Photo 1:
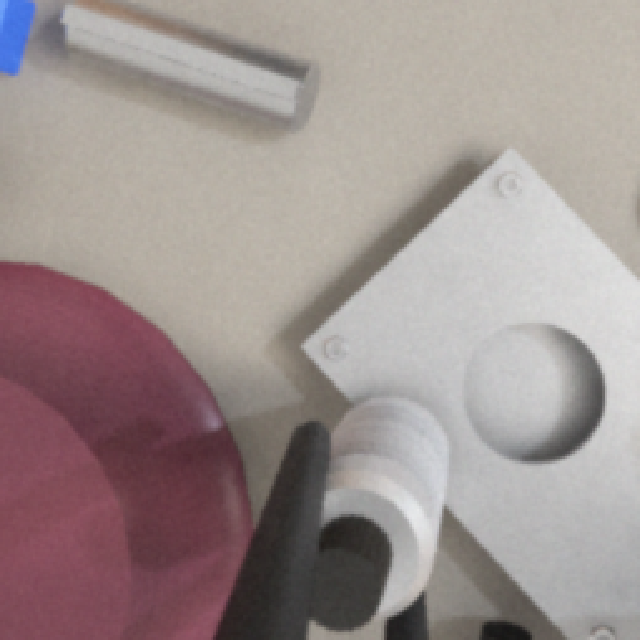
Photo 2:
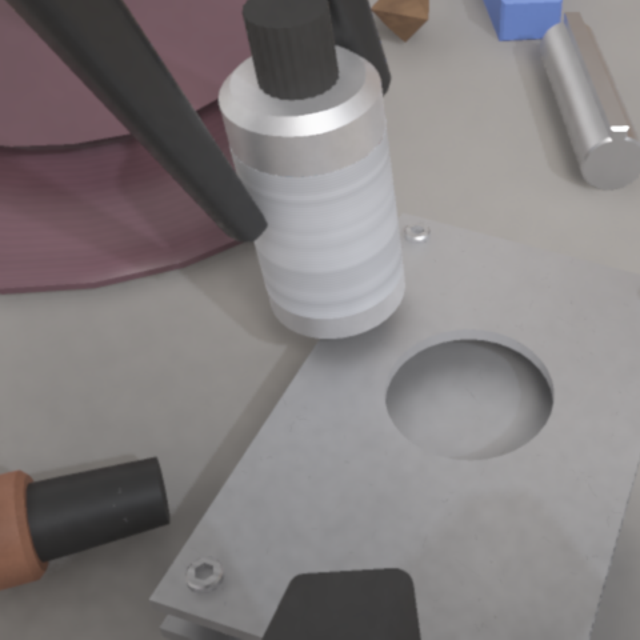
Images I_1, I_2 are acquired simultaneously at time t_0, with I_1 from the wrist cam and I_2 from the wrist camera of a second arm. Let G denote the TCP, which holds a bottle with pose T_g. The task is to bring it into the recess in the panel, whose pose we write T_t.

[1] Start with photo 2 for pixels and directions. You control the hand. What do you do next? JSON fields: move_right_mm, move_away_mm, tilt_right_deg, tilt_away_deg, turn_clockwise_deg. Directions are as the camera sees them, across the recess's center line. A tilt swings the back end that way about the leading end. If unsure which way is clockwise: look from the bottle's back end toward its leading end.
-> {"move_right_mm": 22.5, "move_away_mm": -22.0, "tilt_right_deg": 4, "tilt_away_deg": 1, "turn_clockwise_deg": 0}
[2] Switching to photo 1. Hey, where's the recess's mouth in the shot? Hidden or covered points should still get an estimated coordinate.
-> [533, 393]
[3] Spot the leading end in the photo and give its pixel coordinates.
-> [391, 451]
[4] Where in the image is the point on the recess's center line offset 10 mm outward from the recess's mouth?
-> [536, 403]
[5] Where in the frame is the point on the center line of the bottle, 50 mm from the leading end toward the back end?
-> [350, 560]
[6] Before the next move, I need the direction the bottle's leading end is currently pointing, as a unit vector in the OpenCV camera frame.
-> [0.13, -0.09, 0.99]
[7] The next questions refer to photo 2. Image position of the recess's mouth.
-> [470, 390]
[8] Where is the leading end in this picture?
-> [339, 296]
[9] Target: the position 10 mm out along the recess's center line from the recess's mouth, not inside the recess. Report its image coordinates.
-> [471, 351]
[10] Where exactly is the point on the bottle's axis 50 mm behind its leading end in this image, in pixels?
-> [295, 62]
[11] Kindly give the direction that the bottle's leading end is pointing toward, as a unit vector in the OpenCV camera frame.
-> [-0.02, 0.73, 0.69]
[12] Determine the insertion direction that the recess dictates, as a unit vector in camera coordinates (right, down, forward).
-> [-0.09, 0.74, 0.67]
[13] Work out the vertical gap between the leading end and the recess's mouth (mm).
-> 2.0 mm
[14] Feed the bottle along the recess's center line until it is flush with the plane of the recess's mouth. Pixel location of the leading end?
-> [340, 304]
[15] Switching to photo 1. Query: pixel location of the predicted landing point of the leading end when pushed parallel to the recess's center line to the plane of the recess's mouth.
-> [392, 449]
